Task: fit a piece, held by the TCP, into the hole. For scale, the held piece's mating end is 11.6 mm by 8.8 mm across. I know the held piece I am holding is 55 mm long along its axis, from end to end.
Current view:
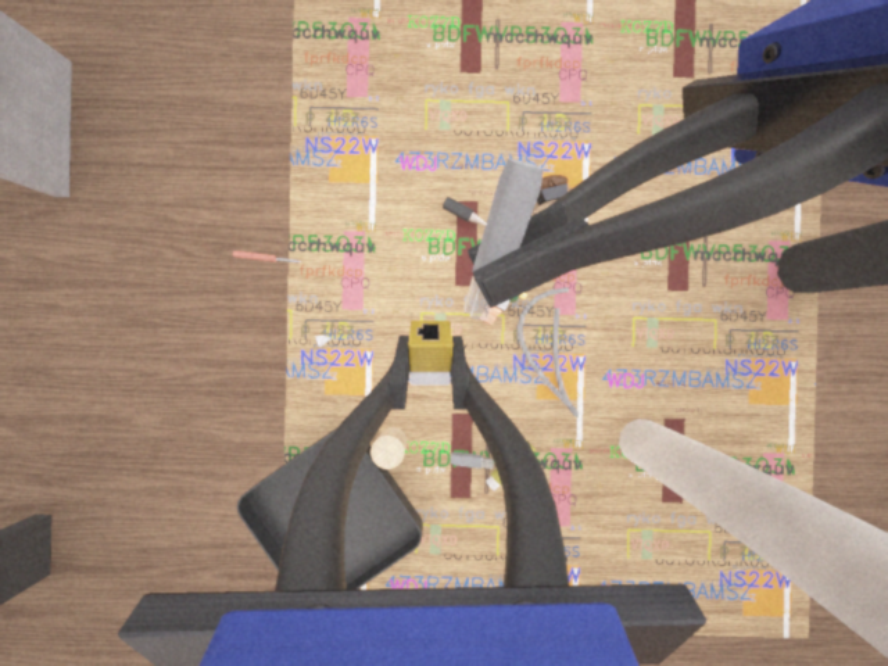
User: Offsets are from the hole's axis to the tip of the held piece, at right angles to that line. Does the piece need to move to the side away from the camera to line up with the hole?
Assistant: Yes
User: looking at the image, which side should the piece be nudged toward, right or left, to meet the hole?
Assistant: left
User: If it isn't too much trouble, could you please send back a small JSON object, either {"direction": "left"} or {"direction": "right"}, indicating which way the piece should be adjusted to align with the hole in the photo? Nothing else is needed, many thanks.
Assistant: {"direction": "left"}
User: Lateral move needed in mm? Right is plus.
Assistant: -19.5 mm
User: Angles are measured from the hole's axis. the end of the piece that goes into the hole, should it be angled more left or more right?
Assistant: right
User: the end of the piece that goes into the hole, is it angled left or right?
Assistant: left
